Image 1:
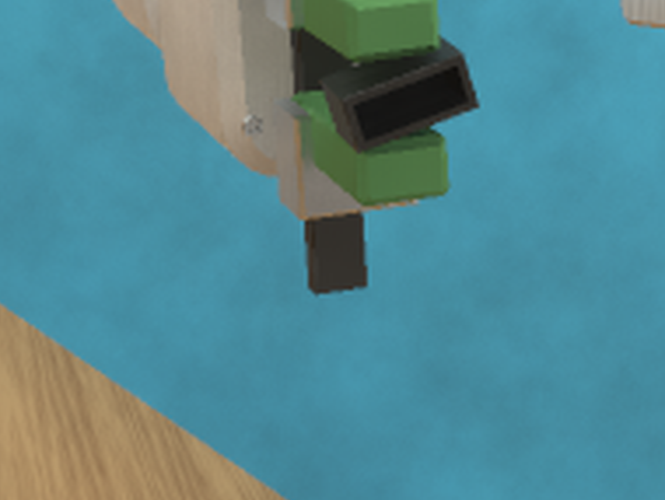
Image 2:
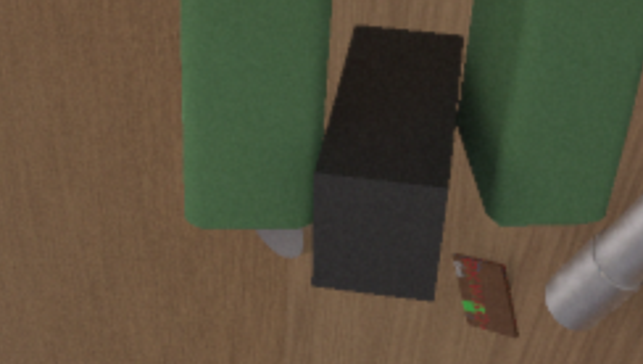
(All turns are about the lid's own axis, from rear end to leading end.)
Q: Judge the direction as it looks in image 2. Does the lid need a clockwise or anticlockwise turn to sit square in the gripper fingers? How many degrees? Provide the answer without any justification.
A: anticlockwise, 14°
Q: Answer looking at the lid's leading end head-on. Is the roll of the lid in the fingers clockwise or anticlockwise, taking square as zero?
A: anticlockwise
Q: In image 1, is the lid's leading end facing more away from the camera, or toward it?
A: toward
